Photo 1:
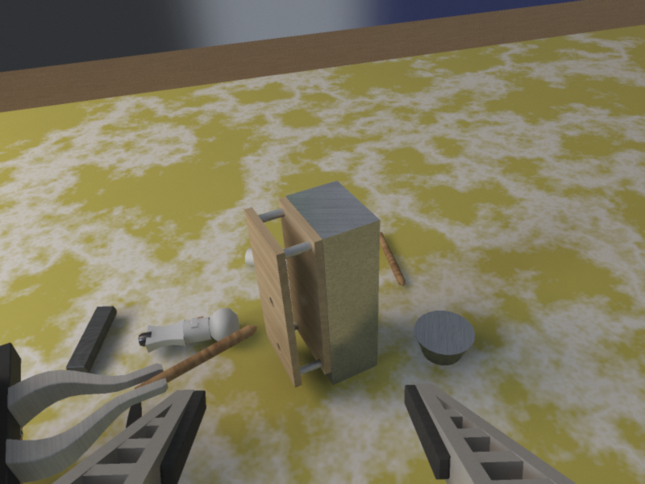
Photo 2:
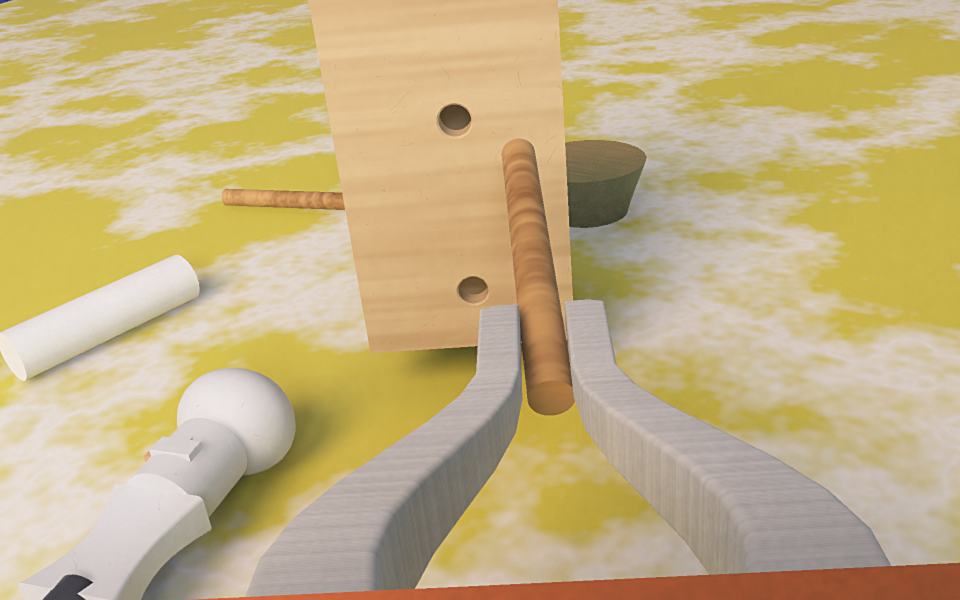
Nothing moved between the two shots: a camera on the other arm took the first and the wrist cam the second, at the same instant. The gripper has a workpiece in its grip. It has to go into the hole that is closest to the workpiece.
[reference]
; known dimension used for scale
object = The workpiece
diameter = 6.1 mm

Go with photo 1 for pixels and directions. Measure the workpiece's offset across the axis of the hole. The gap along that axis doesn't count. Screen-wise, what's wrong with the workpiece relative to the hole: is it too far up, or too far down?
It's too far down on the screen.

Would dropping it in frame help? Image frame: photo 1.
No

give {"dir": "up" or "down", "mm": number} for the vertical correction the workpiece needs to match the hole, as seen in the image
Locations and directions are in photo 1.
{"dir": "up", "mm": 9}

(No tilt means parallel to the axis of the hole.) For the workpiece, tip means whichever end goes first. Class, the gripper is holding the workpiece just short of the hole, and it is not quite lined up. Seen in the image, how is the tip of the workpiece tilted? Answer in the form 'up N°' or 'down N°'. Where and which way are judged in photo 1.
up 8°

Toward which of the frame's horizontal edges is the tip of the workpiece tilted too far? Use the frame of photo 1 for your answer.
Toward the top edge

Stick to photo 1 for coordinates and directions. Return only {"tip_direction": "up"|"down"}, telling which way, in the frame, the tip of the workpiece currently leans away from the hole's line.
{"tip_direction": "up"}

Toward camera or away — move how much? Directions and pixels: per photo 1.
8 mm away from the camera.

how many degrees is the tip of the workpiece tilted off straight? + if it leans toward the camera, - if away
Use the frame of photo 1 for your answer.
+5°

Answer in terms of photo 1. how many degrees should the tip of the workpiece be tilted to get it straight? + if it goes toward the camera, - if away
-5°

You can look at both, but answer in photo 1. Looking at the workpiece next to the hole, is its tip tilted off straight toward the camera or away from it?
Its tip is tilted off toward the camera.
